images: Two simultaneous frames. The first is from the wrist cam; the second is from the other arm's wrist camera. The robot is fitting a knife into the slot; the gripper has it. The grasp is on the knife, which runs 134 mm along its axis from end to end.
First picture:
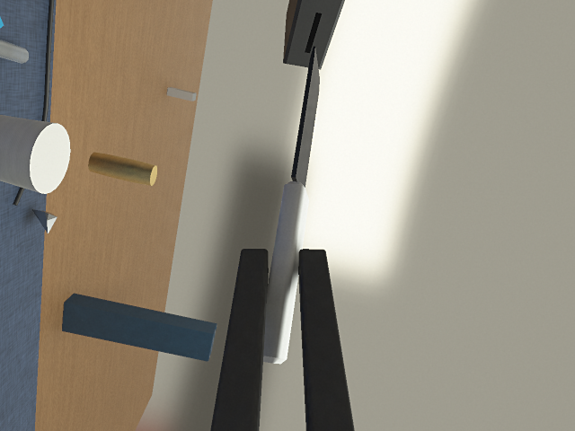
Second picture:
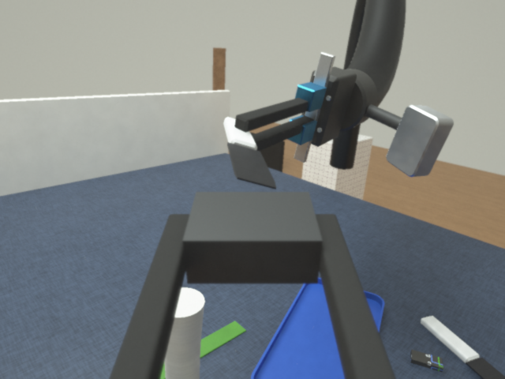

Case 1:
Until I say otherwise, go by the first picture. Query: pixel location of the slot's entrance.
[312, 33]
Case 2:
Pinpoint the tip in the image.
[316, 63]
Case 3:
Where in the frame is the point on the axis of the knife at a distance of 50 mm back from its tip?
[302, 158]
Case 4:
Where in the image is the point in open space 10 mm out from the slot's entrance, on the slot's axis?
[312, 48]
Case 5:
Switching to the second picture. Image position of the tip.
[257, 183]
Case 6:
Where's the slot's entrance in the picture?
[247, 208]
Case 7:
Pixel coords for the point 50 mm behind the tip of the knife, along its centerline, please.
[246, 154]
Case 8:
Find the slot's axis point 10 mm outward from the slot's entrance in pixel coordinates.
[248, 198]
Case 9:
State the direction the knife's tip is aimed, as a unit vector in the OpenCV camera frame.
[0.13, 0.40, -0.91]
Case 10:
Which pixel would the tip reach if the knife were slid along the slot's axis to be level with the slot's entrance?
[257, 206]
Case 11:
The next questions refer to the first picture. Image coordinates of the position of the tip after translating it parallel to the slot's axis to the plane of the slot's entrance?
[317, 26]
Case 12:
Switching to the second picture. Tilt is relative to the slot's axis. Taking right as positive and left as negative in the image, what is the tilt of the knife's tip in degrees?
8°
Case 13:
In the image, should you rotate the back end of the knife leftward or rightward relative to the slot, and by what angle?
Rightward, 8°
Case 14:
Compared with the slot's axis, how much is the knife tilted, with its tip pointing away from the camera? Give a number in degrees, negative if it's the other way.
-5
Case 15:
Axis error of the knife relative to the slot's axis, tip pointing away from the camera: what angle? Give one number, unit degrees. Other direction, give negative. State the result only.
-5
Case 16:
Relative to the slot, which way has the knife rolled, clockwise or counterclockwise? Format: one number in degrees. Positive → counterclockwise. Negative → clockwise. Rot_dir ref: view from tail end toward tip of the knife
19
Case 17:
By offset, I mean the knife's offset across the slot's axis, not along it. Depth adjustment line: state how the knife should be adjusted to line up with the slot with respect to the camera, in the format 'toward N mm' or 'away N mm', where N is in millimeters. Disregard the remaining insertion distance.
away 1.2 mm
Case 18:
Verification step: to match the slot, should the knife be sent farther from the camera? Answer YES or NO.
YES
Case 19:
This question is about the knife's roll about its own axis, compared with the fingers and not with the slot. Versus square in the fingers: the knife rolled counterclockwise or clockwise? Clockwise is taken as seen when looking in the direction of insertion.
Counterclockwise
